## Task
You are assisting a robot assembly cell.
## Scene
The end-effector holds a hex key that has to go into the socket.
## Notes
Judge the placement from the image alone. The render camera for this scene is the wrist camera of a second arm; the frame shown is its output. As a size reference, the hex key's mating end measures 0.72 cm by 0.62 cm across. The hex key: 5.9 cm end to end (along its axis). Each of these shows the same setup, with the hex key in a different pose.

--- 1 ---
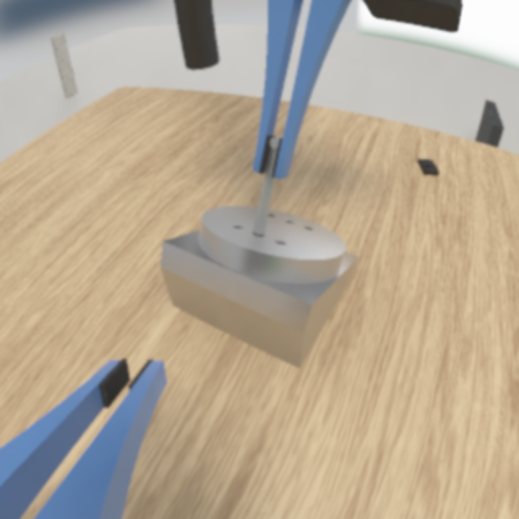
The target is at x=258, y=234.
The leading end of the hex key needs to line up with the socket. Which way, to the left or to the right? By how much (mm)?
0.0 mm
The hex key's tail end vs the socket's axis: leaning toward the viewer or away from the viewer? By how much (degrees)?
0°
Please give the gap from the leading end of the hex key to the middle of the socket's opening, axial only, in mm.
0.5 mm

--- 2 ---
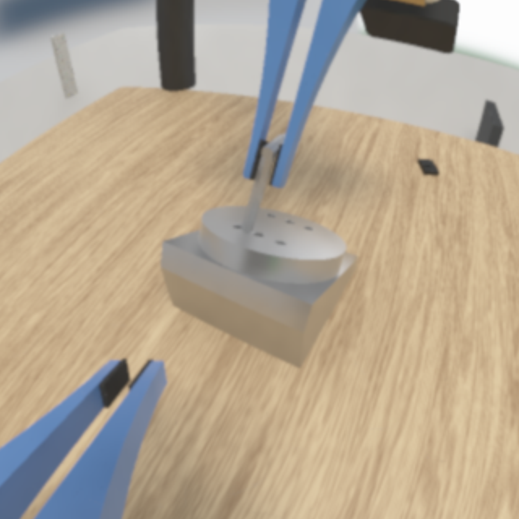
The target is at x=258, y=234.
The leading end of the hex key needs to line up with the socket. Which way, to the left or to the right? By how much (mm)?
right, 7.6 mm
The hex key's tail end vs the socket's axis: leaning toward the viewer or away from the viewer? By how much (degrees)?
toward, 22°
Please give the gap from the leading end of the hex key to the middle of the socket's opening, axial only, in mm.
1.2 mm

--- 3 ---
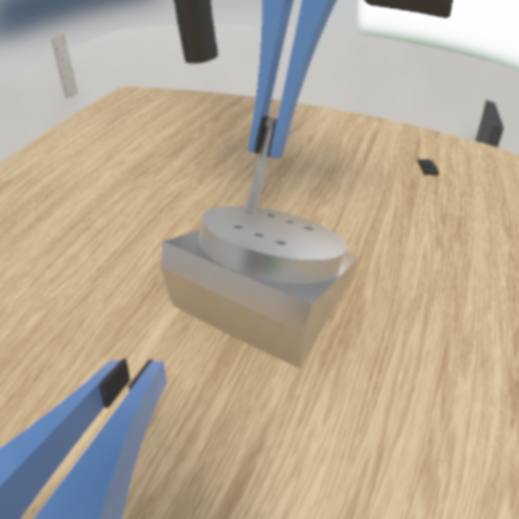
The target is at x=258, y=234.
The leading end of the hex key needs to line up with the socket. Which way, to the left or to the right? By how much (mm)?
right, 7.7 mm
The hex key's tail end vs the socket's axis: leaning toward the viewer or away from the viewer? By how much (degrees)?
away, 5°
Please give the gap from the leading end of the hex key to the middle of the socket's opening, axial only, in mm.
10.8 mm
